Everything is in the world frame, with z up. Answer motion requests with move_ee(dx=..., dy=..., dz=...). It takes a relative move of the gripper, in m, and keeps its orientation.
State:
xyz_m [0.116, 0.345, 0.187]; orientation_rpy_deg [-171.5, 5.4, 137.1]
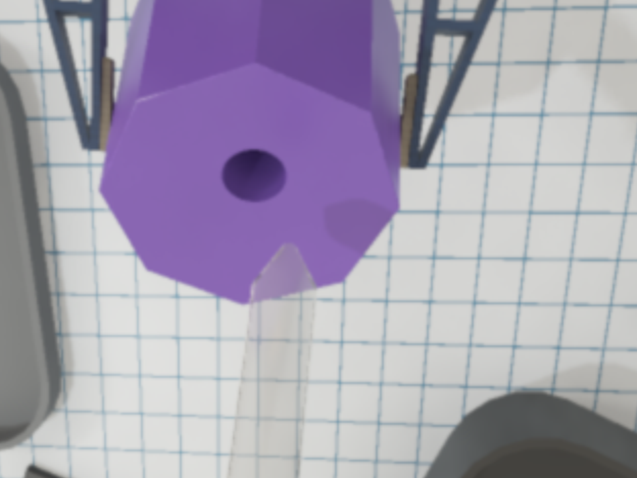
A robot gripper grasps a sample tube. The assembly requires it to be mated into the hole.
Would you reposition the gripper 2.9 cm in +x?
move_ee(dx=0.029, dy=0.000, dz=0.000)
